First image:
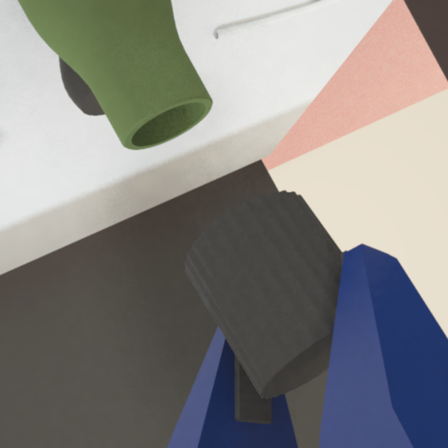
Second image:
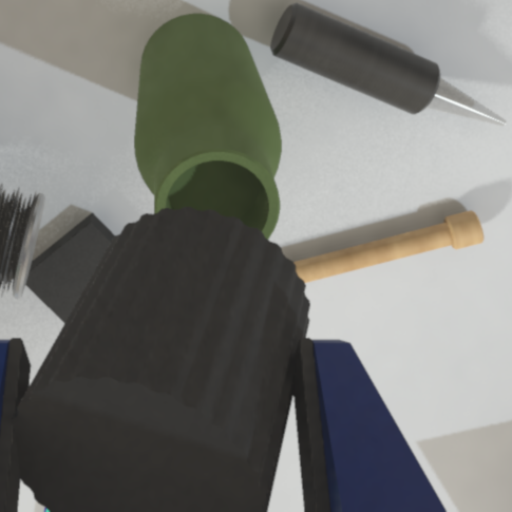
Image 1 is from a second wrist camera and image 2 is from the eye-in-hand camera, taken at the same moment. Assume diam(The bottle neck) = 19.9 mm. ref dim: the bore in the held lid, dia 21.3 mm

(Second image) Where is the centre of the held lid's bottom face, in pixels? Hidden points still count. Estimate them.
(203, 295)
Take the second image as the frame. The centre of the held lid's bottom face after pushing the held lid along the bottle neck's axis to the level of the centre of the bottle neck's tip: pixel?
(195, 206)
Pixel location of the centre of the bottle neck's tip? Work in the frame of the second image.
(217, 208)
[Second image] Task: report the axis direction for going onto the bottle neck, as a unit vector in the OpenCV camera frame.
[0.00, -0.30, 0.95]
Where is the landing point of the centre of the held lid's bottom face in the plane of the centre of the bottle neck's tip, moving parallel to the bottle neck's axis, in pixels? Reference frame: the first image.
(179, 115)
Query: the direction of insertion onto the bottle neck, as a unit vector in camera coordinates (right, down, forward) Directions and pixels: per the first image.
[-0.48, -0.88, -0.02]
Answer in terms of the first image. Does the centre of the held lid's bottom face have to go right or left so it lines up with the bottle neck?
Left
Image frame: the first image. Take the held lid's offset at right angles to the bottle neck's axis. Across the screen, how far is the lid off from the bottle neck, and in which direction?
2.6 mm to the right
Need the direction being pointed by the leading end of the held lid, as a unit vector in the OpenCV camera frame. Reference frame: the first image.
[-0.54, -0.78, 0.32]
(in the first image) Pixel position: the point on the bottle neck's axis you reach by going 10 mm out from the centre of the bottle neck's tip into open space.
(193, 169)
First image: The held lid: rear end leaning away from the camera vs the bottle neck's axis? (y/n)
No
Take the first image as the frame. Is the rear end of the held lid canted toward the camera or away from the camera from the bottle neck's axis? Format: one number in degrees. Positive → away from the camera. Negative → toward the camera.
-20
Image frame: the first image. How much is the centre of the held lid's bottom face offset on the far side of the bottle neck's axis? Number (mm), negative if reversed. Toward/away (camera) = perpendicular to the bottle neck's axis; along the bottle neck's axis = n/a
-2.2
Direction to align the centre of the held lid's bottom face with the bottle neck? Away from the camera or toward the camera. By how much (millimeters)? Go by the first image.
Away, 2.2 mm
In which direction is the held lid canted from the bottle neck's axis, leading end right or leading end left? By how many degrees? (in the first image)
Left, 4 degrees
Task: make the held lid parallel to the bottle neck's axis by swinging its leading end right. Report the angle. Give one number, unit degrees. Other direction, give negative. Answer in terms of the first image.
4
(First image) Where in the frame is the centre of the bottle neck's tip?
(169, 125)
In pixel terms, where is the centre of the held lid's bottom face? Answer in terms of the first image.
(247, 237)
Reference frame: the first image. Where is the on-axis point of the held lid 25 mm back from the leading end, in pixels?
(315, 341)
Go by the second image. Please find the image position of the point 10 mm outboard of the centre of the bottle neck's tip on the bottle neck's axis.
(221, 237)
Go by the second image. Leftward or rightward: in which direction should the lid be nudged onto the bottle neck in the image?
Rightward
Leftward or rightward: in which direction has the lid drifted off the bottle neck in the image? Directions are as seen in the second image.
Leftward
